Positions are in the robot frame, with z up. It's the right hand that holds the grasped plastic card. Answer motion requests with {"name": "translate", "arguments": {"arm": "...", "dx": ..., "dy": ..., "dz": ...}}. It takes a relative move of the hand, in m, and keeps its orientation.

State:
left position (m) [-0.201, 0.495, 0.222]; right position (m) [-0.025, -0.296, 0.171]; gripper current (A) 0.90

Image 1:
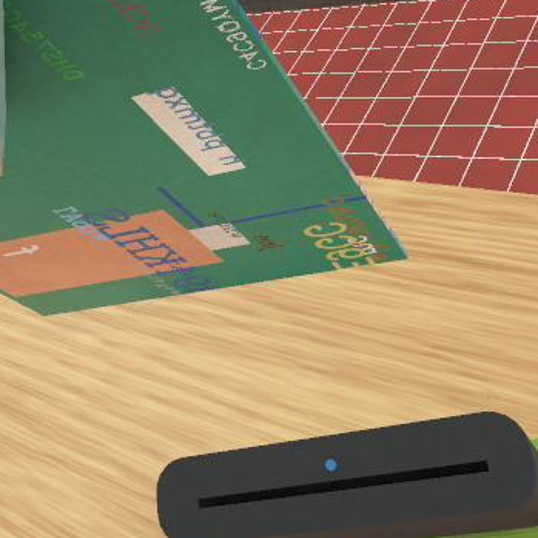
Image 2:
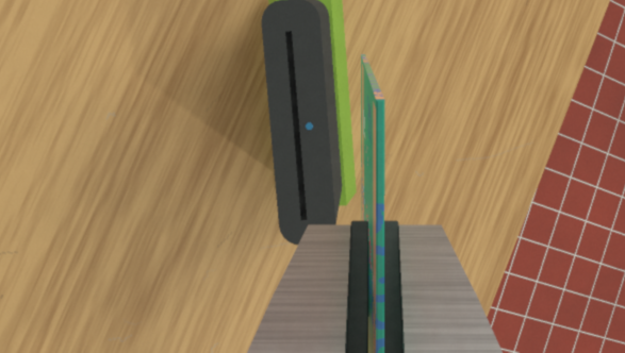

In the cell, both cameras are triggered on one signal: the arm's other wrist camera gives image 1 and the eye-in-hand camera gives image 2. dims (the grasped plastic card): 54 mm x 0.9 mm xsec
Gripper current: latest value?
0.90 A
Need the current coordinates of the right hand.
[-0.025, -0.296, 0.171]
